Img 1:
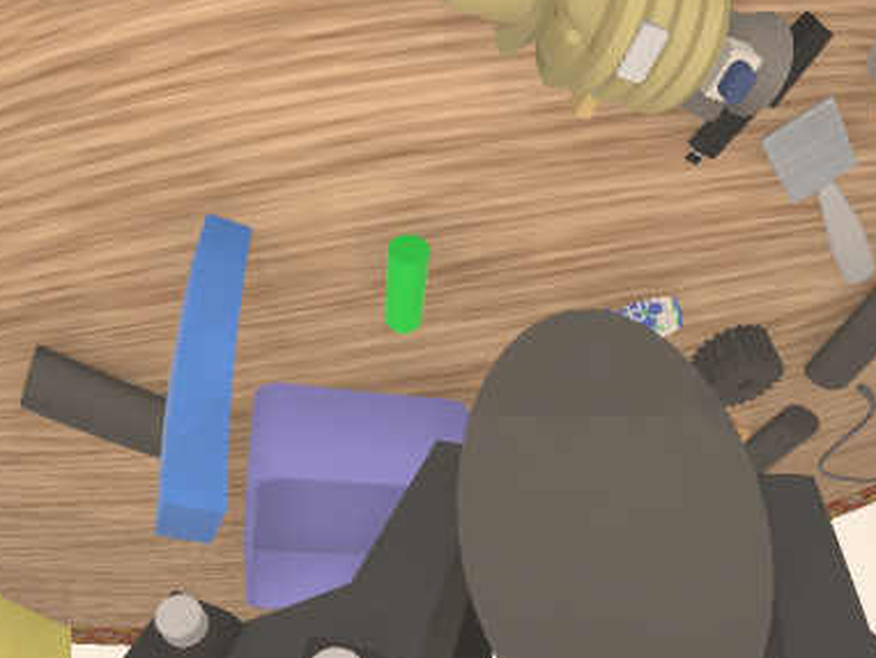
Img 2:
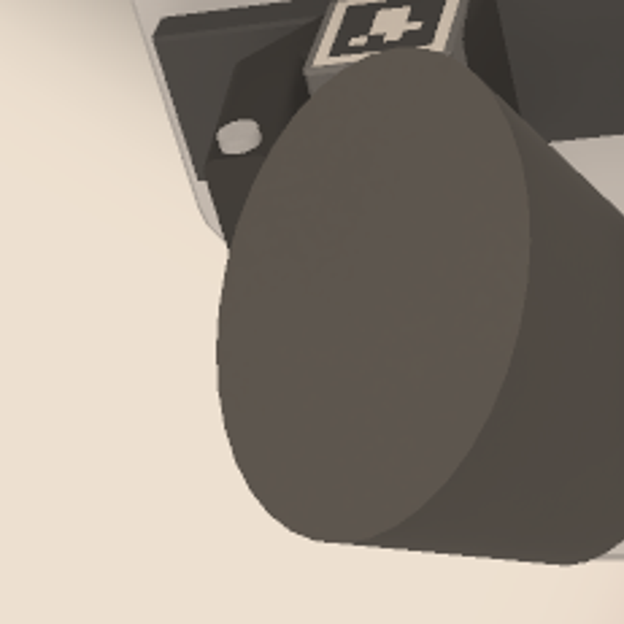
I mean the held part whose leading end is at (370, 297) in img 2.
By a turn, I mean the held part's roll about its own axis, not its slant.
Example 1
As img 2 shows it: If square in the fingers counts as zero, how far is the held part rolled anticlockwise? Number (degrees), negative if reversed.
-17
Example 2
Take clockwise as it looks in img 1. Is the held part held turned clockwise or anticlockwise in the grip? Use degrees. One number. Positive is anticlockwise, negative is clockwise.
+17
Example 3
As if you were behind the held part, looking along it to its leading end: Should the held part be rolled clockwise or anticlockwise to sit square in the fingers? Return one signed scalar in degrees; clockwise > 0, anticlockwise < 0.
+17
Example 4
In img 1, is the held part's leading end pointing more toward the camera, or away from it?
Away
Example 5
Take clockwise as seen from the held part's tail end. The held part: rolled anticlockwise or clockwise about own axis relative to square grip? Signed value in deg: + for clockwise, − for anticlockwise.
-17
